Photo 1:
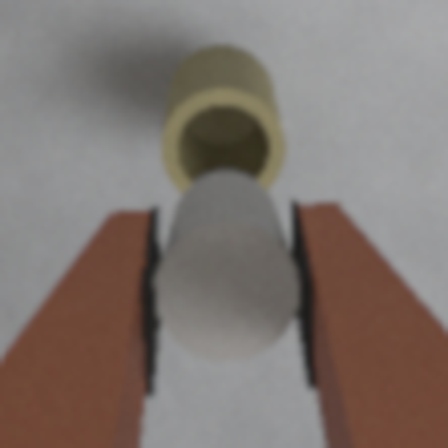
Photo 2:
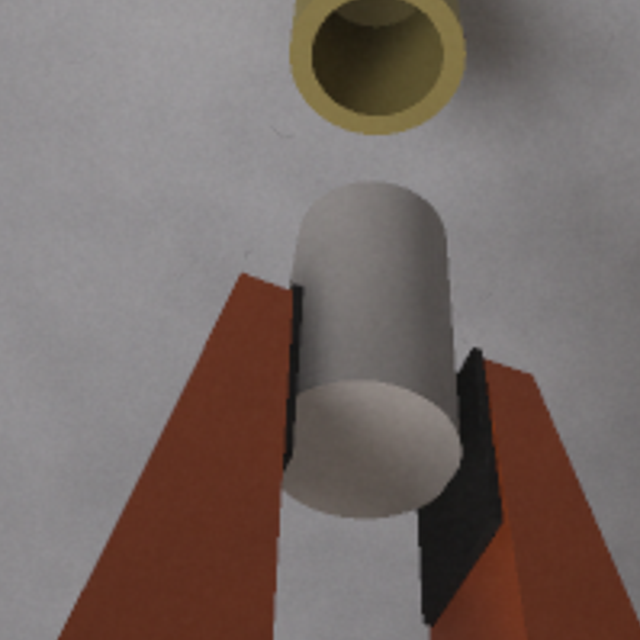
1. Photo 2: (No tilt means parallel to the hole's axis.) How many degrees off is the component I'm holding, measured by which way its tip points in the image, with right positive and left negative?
2°
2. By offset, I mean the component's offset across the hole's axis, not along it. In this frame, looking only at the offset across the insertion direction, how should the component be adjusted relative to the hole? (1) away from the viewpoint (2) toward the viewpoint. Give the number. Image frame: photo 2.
2
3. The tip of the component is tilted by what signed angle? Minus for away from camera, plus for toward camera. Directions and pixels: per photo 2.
+6°
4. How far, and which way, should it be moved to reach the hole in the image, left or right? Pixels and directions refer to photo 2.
0.9 mm right
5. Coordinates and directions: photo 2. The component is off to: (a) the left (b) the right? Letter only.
a
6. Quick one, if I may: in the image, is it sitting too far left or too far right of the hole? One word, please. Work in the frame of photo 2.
left
